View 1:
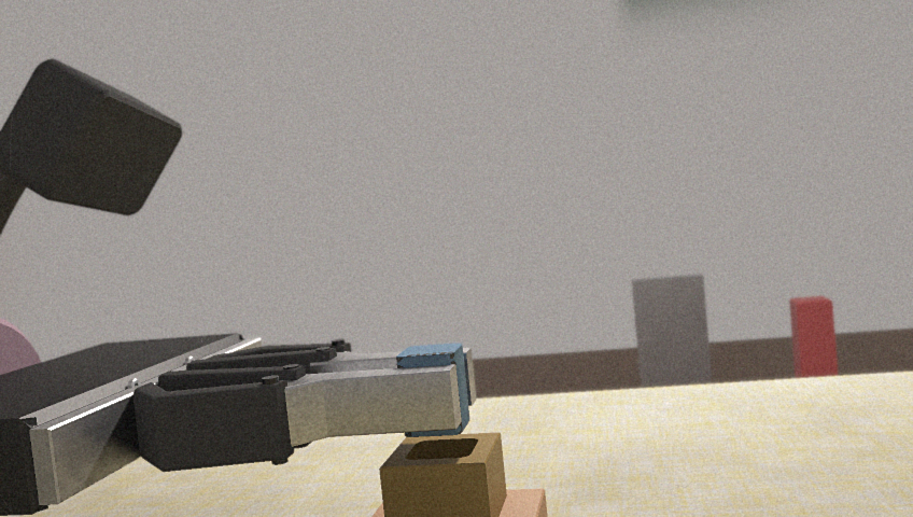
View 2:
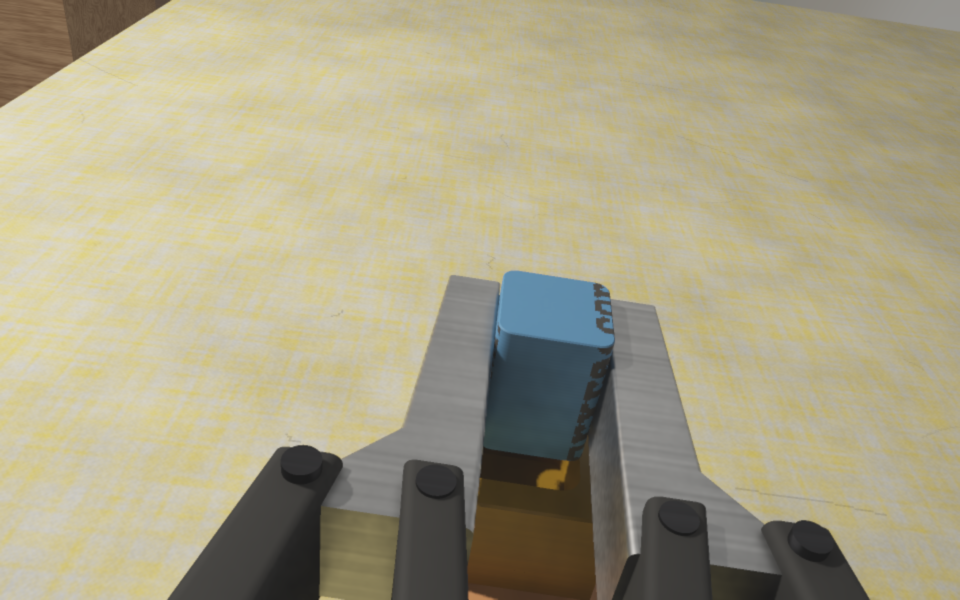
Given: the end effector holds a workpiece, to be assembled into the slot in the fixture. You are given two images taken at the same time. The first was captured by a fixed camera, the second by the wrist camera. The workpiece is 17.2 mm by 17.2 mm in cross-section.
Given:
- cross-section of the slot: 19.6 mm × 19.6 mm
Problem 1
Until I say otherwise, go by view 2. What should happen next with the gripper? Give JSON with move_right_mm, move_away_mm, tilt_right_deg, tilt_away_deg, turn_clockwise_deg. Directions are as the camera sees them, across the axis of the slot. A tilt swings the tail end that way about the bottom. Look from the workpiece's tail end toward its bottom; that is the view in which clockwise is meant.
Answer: {"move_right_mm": -0.2, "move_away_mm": 0.7, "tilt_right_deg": 0, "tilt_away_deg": 0, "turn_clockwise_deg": 0}

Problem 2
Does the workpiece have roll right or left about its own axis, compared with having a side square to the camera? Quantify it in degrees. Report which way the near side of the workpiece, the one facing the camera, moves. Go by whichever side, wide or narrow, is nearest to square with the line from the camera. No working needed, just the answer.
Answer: right, 7 deg
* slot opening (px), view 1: [442, 448]
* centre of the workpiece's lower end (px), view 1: [438, 428]
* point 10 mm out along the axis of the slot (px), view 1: [439, 415]
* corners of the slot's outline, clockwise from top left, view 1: [418, 440], [480, 437], [469, 457], [402, 460]
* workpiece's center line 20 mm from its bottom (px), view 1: [431, 361]
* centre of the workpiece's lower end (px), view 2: [530, 419]
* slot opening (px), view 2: [524, 442]
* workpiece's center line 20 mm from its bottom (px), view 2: [552, 325]
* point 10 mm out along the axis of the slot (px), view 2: [533, 399]
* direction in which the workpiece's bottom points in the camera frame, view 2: [-0.13, 0.81, 0.57]
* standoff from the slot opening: 6.3 mm
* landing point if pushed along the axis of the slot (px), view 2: [524, 445]
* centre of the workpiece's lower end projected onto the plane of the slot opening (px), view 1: [440, 448]
